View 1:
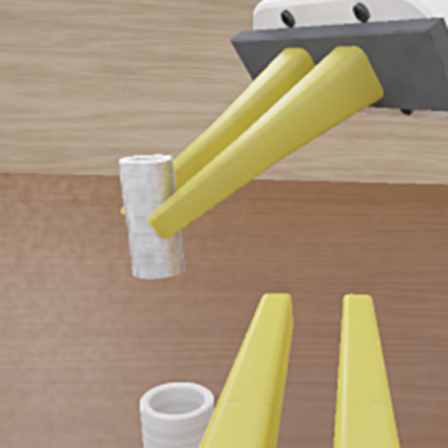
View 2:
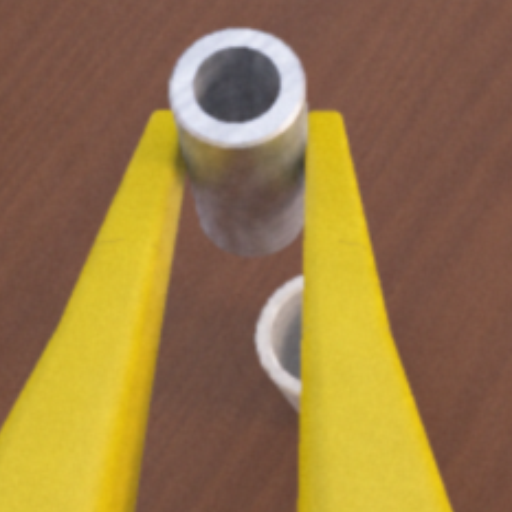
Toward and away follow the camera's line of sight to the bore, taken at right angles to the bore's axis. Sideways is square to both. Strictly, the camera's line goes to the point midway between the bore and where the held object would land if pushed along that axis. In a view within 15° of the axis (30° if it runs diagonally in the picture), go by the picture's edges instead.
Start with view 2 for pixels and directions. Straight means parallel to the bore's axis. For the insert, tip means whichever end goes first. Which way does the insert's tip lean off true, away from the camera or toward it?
Away
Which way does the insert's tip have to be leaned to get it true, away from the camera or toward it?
Toward
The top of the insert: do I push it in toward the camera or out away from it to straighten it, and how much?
Out away from the camera, 4 degrees
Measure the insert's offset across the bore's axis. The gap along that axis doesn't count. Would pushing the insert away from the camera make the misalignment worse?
Yes
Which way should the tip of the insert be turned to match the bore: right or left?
Right
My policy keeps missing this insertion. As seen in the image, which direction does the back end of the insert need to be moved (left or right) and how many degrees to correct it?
Left, 8 degrees
